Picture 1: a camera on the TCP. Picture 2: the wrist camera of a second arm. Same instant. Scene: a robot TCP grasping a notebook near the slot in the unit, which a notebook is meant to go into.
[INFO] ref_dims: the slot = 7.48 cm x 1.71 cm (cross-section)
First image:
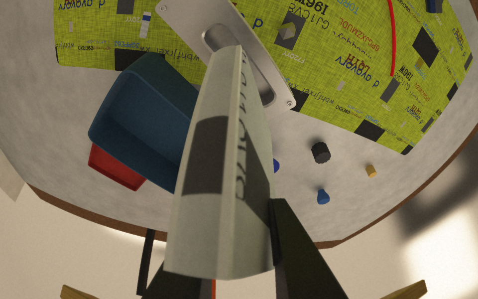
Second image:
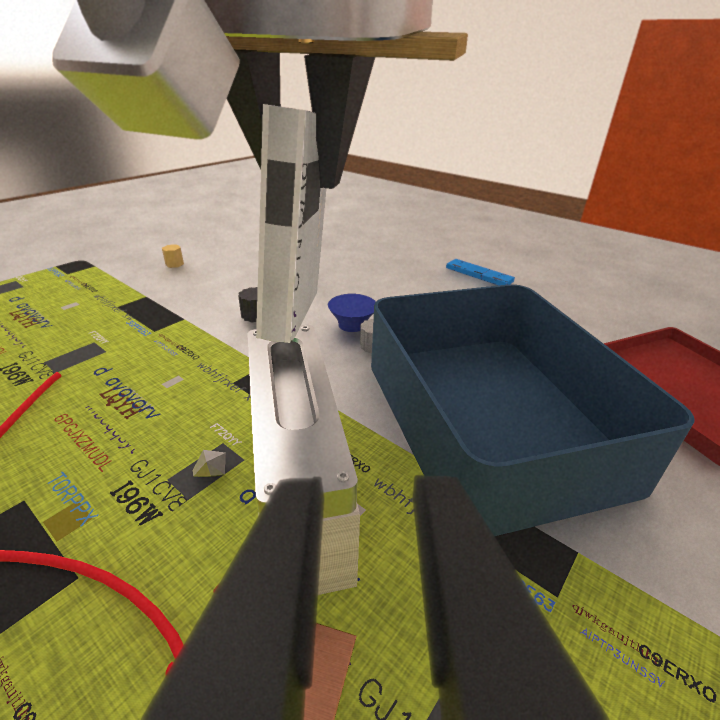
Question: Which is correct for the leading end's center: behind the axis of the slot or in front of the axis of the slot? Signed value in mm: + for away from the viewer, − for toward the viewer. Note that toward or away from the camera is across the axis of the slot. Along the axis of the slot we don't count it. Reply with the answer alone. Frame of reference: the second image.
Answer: 8

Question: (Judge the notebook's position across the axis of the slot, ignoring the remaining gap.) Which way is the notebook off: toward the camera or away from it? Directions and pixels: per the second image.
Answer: Away from the camera, 8 mm.
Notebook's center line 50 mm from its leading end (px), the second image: (297, 204)

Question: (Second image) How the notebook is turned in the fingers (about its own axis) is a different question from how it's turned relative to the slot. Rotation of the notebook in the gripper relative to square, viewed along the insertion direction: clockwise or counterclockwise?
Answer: Counterclockwise

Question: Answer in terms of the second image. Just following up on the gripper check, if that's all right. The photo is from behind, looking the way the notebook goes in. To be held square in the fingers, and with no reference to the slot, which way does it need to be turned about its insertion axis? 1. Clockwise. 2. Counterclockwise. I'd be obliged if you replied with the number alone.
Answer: 1
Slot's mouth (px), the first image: (242, 69)

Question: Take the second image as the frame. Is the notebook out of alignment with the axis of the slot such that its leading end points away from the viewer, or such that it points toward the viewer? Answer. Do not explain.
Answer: Toward
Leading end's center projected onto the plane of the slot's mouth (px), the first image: (245, 79)
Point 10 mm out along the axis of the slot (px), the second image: (289, 361)
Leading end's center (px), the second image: (290, 310)
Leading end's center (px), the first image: (247, 102)

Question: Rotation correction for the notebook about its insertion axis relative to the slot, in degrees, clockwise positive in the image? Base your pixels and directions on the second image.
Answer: -18

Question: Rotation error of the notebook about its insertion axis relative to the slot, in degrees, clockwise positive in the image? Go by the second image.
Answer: +18
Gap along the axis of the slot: 35 mm
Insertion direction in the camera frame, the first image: [-0.01, -0.71, 0.70]
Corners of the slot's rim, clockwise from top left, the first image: (199, 36), (219, 21), (277, 99), (259, 109)
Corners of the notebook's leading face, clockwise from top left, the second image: (290, 285), (318, 289), (291, 344), (253, 338)
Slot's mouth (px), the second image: (290, 377)
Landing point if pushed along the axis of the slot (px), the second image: (294, 367)
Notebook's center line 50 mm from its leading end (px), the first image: (247, 182)

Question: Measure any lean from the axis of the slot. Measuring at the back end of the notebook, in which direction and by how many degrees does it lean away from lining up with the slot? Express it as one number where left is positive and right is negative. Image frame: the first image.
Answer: +3°

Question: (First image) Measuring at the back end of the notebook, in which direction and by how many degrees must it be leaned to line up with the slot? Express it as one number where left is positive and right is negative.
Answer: -3°
